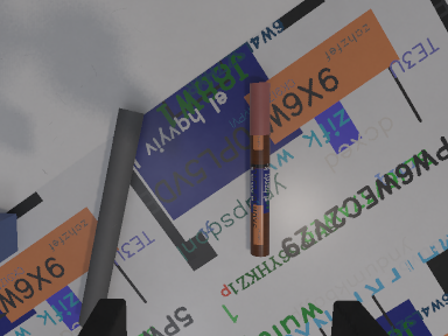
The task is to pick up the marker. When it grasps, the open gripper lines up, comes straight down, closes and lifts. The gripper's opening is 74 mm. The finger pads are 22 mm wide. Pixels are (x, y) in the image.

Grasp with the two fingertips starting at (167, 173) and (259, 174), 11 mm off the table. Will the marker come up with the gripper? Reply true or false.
false
